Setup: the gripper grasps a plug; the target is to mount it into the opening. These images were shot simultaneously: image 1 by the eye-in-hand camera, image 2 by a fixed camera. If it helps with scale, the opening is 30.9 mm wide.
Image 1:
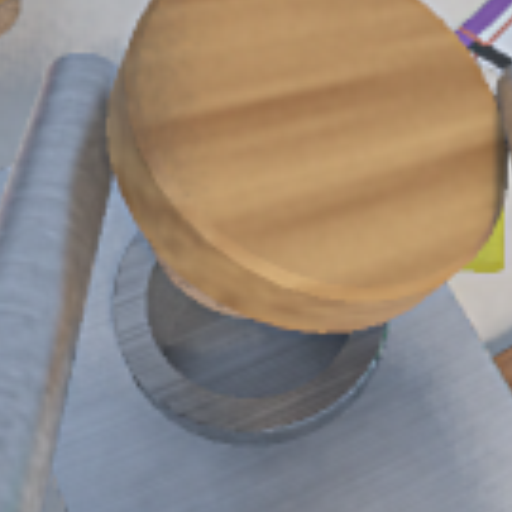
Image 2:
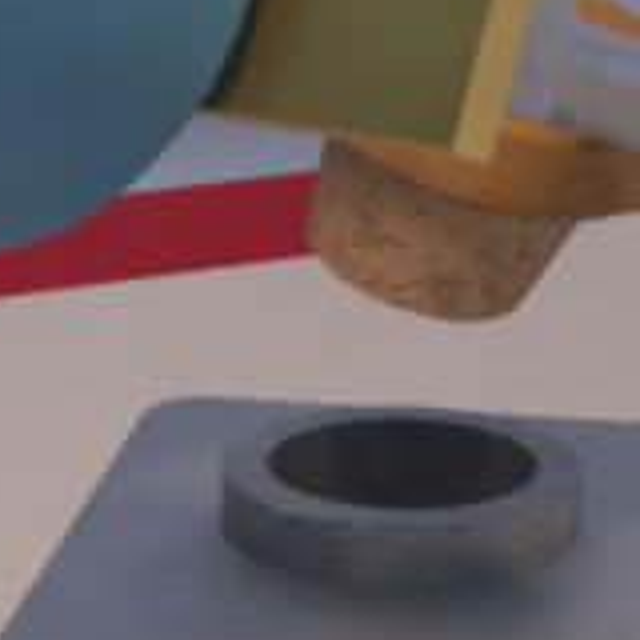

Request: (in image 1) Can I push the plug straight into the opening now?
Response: Not yet. Swing the plug's tail end 21.0° left, pivoting on its leading end. Then slide it straight in.
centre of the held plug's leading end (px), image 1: [243, 221]
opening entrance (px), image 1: [250, 297]
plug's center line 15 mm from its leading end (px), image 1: [286, 163]
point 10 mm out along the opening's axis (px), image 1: [248, 269]
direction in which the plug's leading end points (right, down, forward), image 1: [-0.33, 0.56, 0.76]
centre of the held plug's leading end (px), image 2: [415, 258]
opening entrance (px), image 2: [401, 462]
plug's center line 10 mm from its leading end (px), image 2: [448, 182]
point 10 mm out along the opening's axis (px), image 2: [406, 381]
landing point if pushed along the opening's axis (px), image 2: [401, 462]
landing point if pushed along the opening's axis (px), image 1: [250, 296]
